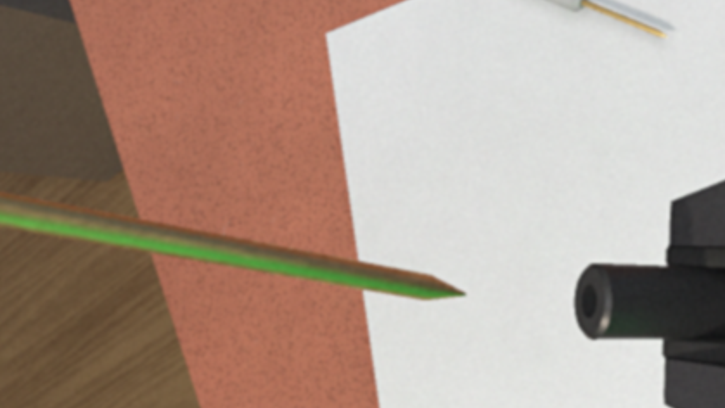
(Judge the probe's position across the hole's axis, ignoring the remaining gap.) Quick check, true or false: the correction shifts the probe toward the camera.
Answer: True
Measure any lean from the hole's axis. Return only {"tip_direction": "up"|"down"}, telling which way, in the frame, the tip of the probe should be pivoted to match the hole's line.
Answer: {"tip_direction": "up"}
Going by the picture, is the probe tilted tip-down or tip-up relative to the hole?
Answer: tip-down
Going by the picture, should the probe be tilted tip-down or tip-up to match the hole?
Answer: tip-up
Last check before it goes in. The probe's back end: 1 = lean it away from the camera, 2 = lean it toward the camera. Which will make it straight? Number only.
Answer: 1
